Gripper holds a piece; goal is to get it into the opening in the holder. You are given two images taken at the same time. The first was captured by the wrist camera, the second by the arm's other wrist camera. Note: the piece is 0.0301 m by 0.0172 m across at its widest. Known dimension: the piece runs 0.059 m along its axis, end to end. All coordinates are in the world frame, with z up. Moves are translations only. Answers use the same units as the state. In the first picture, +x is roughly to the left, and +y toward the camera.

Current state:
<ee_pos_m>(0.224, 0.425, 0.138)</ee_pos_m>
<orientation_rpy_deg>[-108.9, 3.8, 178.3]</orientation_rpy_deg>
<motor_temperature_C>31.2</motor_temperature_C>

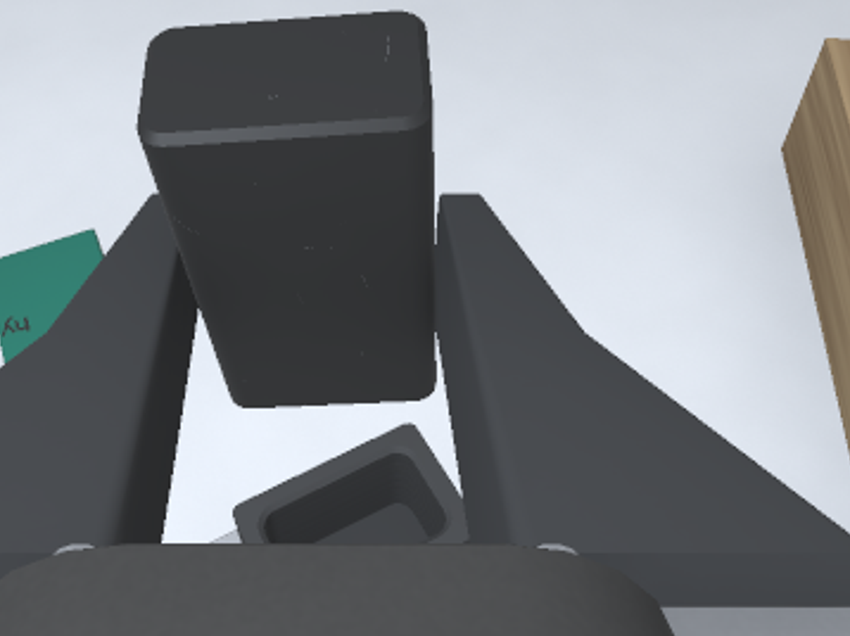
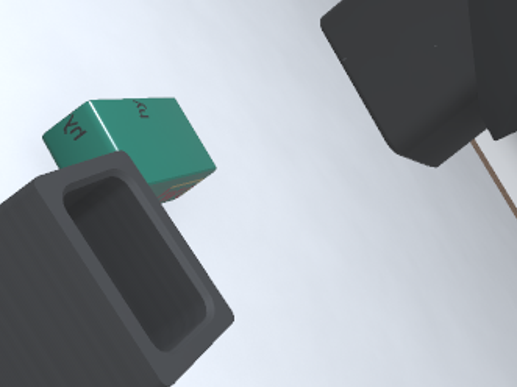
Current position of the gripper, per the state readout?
(0.224, 0.425, 0.138)
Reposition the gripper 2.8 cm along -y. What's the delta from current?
(0.000, -0.028, 0.000)
